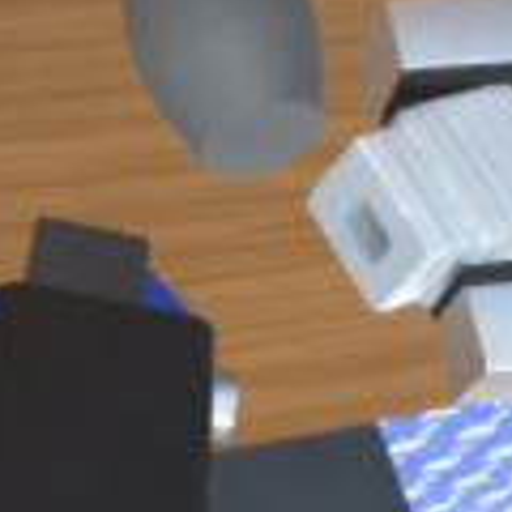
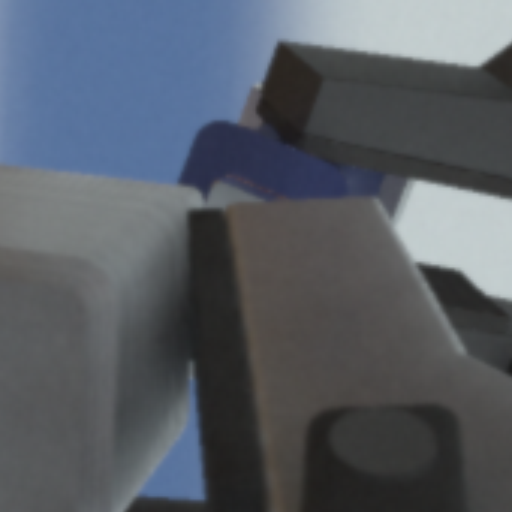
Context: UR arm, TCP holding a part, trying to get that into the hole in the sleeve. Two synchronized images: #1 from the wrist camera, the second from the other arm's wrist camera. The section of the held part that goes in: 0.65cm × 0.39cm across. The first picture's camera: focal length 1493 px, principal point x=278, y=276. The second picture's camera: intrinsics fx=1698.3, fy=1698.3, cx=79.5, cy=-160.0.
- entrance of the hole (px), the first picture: x=364, y=227
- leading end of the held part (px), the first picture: x=187, y=318
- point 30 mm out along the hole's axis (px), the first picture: x=127, y=306
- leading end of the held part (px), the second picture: x=242, y=217
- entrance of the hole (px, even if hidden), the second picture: x=89, y=268
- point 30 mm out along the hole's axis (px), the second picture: x=206, y=169
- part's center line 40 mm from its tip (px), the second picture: x=316, y=163
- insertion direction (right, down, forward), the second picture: [-0.32, 0.03, -0.95]
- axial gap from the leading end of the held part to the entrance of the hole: 27 mm
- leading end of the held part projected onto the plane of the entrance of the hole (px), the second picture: x=145, y=318
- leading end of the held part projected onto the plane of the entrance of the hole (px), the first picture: x=397, y=244

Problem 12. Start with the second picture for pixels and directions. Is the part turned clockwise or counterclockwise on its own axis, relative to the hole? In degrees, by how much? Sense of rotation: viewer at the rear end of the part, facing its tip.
counterclockwise, 17 degrees

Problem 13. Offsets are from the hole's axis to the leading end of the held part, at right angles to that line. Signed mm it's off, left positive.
-4 mm

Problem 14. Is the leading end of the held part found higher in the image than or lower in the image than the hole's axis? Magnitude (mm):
lower, 3 mm

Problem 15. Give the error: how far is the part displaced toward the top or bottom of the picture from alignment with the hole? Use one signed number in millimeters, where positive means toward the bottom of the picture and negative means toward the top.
+3 mm

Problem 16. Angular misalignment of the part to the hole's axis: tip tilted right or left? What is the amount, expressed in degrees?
right, 3 degrees

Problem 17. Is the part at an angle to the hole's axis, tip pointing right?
yes

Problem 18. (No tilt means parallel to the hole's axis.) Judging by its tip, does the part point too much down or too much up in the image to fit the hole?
up

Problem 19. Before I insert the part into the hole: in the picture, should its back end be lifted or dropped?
Lifted

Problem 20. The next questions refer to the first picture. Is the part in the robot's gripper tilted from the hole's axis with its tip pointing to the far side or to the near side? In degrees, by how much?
far side, 5 degrees

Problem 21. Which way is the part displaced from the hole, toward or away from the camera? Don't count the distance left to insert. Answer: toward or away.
toward

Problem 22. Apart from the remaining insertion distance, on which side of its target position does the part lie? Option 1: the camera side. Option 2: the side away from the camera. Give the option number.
1
